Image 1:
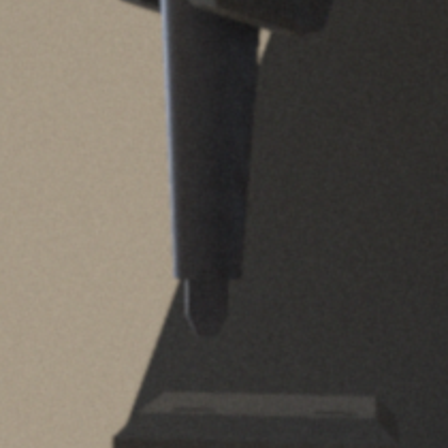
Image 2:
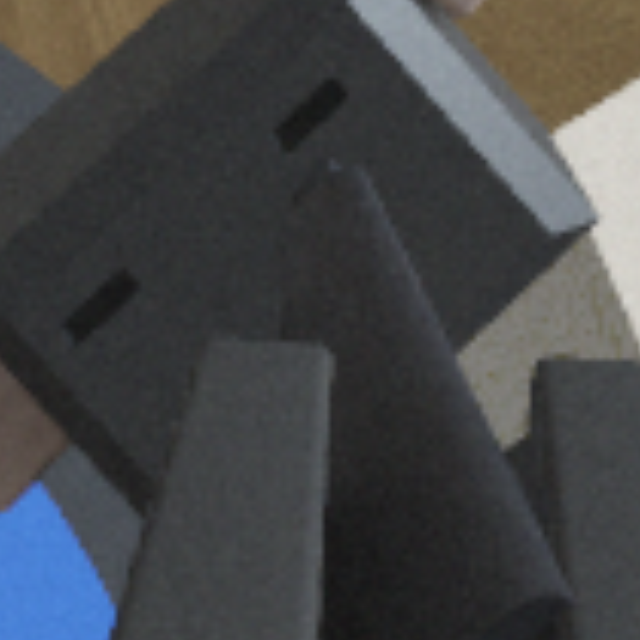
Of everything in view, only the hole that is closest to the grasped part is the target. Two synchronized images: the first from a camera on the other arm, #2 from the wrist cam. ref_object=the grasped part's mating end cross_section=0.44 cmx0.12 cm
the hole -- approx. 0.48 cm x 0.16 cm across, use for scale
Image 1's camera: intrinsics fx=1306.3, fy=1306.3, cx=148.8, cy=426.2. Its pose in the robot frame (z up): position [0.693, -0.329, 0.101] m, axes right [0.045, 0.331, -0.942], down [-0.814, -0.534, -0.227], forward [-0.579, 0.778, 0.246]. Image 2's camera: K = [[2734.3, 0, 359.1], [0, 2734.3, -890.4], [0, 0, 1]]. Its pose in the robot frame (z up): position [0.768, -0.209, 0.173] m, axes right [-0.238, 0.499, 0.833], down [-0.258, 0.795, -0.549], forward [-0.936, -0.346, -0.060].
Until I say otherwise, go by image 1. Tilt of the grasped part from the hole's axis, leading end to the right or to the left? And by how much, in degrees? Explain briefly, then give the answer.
Leading end at (206, 335)
30 mm back along its center line: (211, 41)
If it were straight, that would be at (208, 42)
The difference has a component of 3.2 px to the right
At about 9.81 px/mm, that's 3.2 / 9.81 = 0.3 mm
Its tail end leans asin(0.3 / 30) = 1° that way, so its leading end points to the left
So: left, 1 degree

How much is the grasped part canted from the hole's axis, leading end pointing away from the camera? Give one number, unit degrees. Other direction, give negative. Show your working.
If it were straight, the grasped part would be seen about 85° from end-on
It's seen about 84° from end-on
Its tail end leans 85 - 84 = 1° nearer to the camera, so its leading end points further from the camera
So: 1
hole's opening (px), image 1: (194, 409)
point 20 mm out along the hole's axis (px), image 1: (195, 220)
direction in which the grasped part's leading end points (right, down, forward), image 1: [-0.01, 0.98, 0.18]
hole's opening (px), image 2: (308, 115)
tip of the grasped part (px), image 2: (307, 183)
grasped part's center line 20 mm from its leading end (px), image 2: (354, 351)
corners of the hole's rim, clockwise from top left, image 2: (266, 135), (332, 75), (351, 96), (285, 156)
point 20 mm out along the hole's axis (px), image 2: (363, 266)
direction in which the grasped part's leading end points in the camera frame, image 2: [-0.12, 0.02, 0.99]
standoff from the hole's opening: 8.0 mm
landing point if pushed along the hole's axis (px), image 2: (288, 127)
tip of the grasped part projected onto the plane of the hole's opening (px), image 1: (205, 410)
